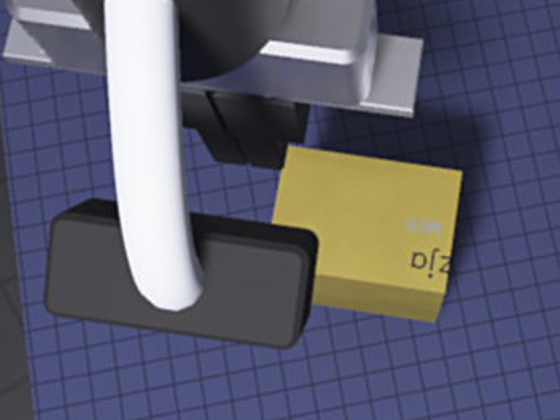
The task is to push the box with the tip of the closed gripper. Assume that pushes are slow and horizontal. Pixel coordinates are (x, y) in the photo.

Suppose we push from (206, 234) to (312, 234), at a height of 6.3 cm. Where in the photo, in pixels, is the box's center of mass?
(366, 240)

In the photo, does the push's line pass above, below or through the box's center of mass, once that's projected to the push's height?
Through it

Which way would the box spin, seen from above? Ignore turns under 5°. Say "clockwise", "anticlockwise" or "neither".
neither
